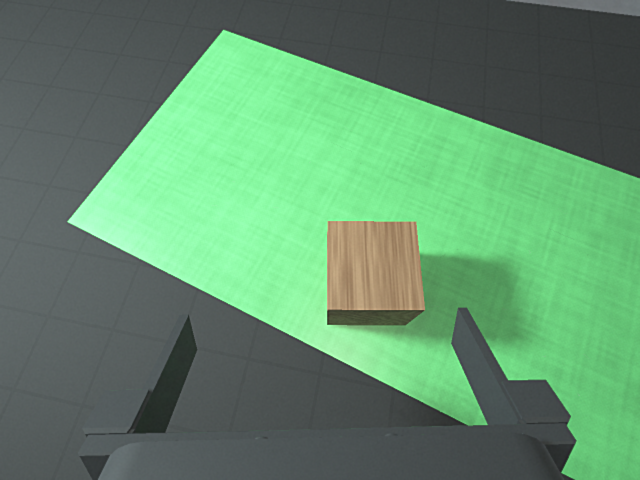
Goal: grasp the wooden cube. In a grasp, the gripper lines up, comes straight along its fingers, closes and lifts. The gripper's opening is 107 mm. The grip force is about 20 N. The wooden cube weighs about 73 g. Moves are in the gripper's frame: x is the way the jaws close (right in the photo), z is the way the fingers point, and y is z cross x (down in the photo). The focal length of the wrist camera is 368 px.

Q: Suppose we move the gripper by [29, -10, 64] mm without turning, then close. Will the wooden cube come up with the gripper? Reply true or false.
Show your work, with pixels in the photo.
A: Open fingertips: [277, 235] and [471, 230]
Their height above the table: 49 mm
Way in: clear.
The fingers overlap it by 12 mm from their tips.
Width at the pads: 49 mm
Once gripped, the pads press on it head-on.
Weight: about 73 g
Center of mass: [368, 276]
The pads can hold that.
Answer: true
